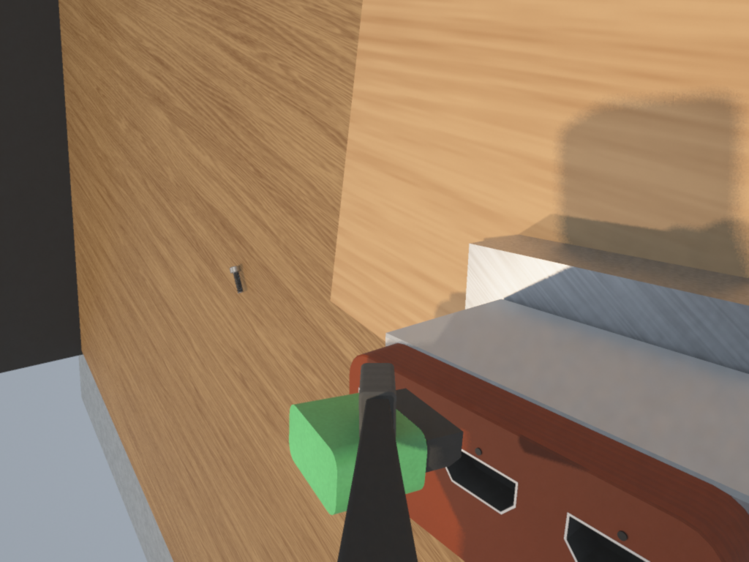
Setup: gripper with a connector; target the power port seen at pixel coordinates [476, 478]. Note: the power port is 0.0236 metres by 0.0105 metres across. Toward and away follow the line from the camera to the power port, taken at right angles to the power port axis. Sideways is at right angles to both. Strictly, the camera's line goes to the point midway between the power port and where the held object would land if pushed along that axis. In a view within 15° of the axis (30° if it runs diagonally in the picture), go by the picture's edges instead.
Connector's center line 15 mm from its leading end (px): (374, 441)
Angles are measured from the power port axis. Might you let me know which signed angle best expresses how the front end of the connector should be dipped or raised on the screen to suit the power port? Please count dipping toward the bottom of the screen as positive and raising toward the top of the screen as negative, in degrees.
-10.6°
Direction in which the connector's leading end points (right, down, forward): [0.88, -0.06, 0.47]
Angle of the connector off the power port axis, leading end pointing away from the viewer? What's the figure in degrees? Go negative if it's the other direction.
-5.6
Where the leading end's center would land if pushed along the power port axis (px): (481, 404)
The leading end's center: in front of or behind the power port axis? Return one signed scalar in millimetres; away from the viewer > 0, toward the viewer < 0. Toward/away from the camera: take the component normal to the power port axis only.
-14.8
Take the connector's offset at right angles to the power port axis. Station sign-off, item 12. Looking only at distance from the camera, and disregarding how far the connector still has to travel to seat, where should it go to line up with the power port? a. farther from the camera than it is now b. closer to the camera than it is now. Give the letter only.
a
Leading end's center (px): (431, 428)
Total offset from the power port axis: 21.2 mm
